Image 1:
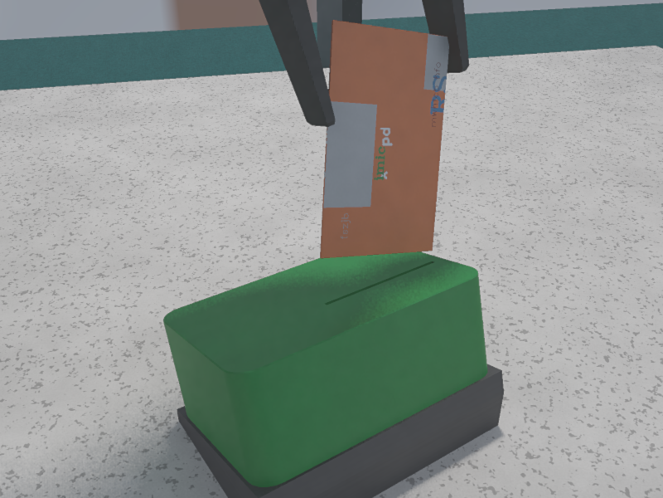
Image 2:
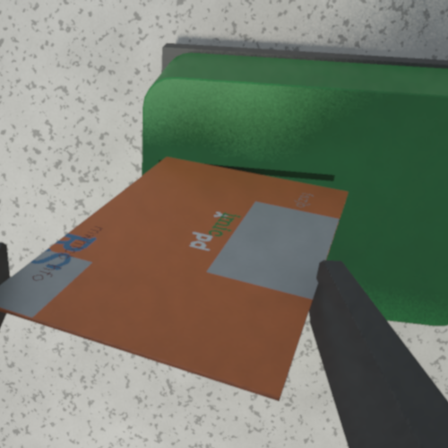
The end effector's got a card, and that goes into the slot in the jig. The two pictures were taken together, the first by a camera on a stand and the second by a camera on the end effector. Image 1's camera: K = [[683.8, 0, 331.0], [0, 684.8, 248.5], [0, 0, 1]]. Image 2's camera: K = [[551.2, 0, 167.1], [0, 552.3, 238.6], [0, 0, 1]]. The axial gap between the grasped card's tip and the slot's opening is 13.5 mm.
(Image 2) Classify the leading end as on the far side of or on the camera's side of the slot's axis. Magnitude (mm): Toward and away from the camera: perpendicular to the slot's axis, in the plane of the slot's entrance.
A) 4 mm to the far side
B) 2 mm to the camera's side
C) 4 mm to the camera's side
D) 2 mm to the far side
C
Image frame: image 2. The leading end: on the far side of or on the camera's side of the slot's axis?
Camera's side
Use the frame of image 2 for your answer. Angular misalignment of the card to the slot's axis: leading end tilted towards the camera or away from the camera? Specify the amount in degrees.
Away, 1 deg
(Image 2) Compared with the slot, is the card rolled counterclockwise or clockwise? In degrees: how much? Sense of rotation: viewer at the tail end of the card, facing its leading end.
Clockwise, 1 deg
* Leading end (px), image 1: (378,254)
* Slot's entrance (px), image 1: (381,282)
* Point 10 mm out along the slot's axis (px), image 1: (378,259)
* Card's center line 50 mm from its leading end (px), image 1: (387,126)
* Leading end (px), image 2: (252,174)
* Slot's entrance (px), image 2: (244,170)
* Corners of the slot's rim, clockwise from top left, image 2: (159,159), (334,174), (332,181), (159,166)
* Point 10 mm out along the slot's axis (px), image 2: (244,182)
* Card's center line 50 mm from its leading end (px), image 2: (192,249)
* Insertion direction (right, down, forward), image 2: [0.15, -0.46, 0.88]
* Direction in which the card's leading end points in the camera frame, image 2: [0.39, -0.42, 0.82]
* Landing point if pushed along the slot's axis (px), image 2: (253,159)
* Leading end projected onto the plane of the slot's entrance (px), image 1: (383,285)
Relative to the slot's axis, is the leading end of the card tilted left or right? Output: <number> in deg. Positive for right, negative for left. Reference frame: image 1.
-12
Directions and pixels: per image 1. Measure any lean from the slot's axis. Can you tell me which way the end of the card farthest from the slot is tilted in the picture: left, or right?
Right
